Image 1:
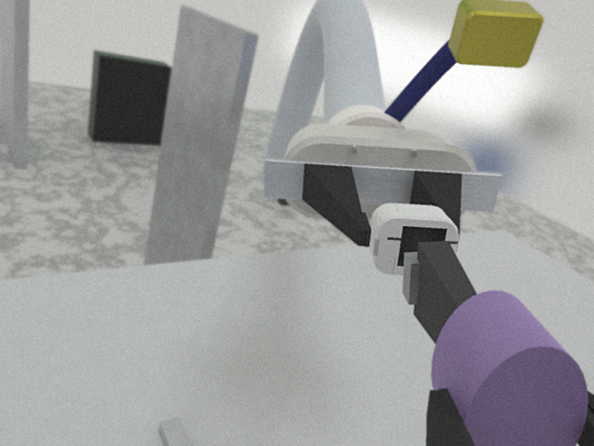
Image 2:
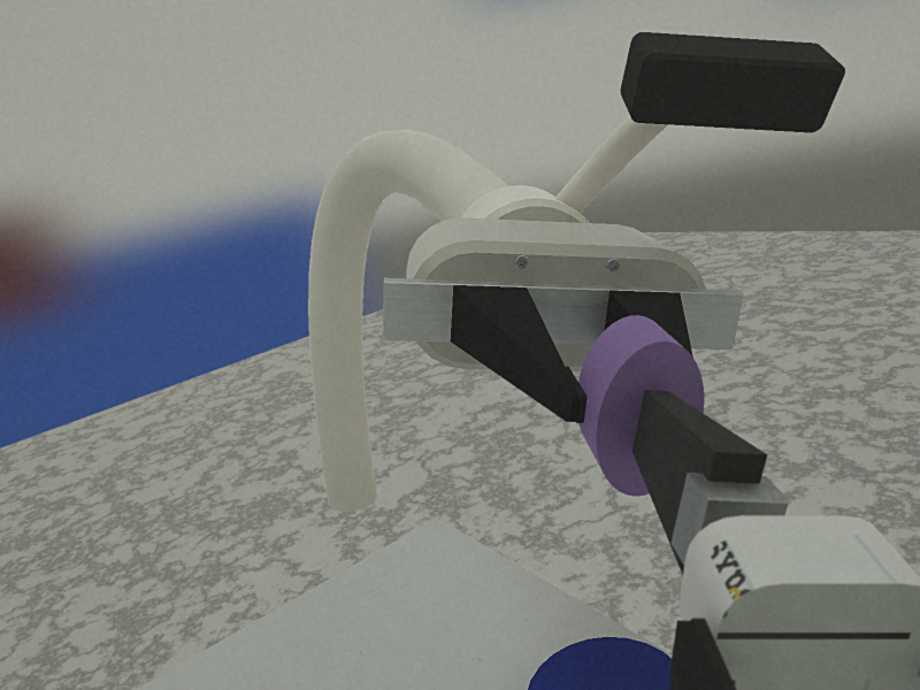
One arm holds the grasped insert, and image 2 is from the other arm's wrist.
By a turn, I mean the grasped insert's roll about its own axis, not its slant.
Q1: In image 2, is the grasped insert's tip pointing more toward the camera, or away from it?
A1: Toward
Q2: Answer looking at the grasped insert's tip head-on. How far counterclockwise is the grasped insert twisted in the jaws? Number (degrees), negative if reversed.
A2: -2.5
